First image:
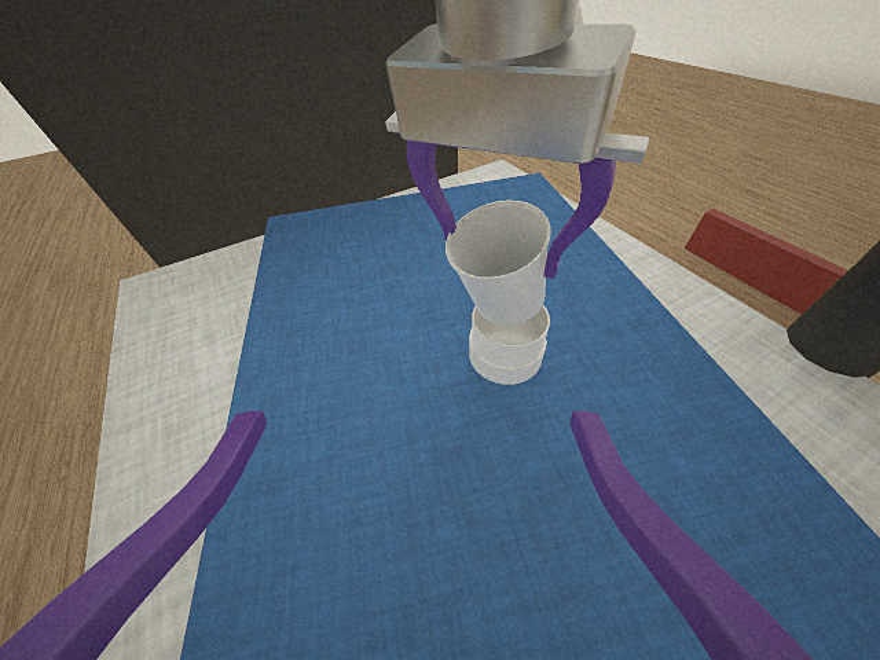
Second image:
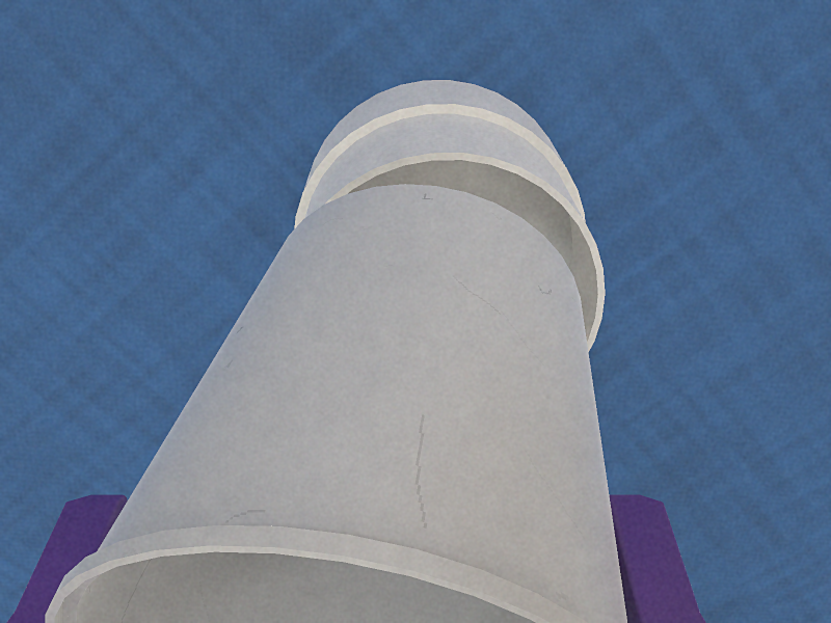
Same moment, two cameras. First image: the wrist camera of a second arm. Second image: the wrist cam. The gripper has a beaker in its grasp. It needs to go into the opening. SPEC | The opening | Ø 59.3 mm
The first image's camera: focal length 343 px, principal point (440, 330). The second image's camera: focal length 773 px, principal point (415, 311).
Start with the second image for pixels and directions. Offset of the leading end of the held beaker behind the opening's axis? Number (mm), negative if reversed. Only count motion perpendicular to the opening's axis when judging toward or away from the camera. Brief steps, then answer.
The second image: leading end at (423, 316), opening at (445, 307)
The first image: leading end at (509, 296), opening at (510, 316)
Let g be the gap along the axis, d the offset away from the second image's camera, and s the offset to the right in the second image
s ≈ -4.1 mm
In the second image it looks 1.1 mm out along the axis: 0.47 g + 0.88 d + 0.03 s = 1.1
In the first image it looks 15.6 mm out along the axis: 0.68 g - 0.72 d - 0.12 s = 15.6
Solving: g = 15.1 mm, d = -6.7 mm
So: -6.7
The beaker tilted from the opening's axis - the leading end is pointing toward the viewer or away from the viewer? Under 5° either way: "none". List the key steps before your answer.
If it were straight, the beaker would be seen about 29° from end-on
It's seen about 43° from end-on
Its rear end leans 43 - 29 = 14° away from the viewer, so its leading end points toward the viewer
So: toward
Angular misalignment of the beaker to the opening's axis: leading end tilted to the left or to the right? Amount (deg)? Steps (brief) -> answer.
Leading end at (423, 316)
50 mm back along its center line: (369, 581)
If it were straight, that would be at (432, 521)
The difference has a component of 70.9 px to the left
At about 8.19 px/mm, that's 70.9 / 8.19 = 8.7 mm
Its rear end leans asin(8.7 / 50) = 10° that way, so its leading end points to the right
So: 10° right
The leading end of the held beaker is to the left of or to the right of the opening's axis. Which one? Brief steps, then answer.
Leading end at (423, 316), opening at (445, 307)
Gap along the axis ≈ 15.1 mm
Pushed straight in, it lands at (421, 278)
Its miss has a component of 21.4 px to the left
Scale that way ≈ 5.18 px/mm
Offset = 21.4 / 5.18 = 4.1 mm
So: left
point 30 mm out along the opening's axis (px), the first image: (514, 289)
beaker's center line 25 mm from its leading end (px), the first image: (505, 276)
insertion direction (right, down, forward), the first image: [0.06, 0.65, 0.76]
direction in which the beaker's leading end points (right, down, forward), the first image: [0.30, 0.50, 0.81]
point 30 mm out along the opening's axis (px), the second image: (453, 395)
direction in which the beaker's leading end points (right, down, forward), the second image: [0.15, -0.67, 0.73]
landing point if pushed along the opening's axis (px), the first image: (507, 309)
